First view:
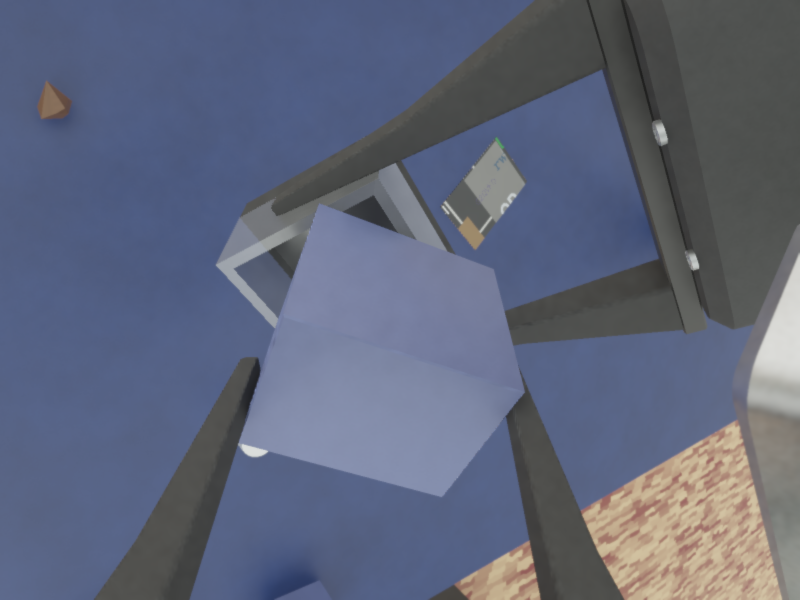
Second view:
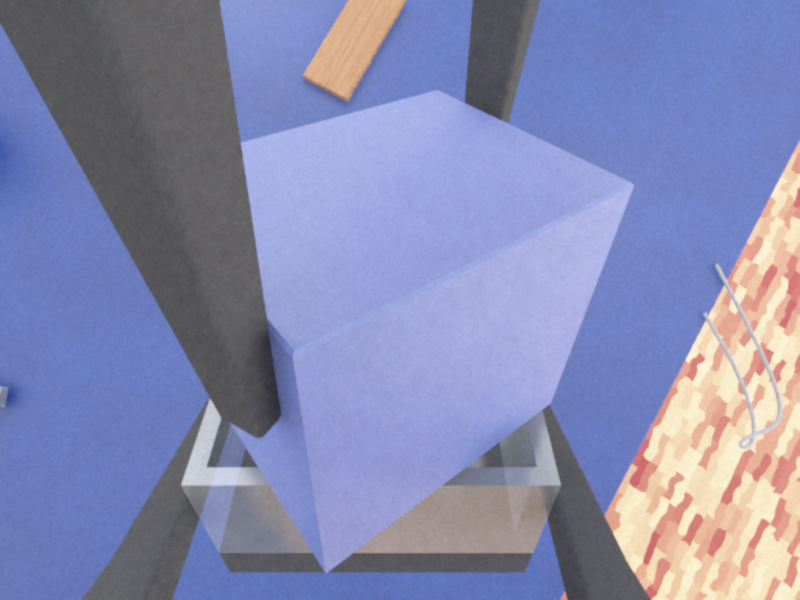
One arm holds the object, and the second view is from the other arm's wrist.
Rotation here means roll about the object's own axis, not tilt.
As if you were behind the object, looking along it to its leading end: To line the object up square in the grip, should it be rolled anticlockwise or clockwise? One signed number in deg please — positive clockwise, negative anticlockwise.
-22

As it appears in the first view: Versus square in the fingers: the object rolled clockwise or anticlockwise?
Clockwise

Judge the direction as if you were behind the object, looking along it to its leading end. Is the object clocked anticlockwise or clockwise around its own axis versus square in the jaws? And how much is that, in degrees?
Clockwise, 22°
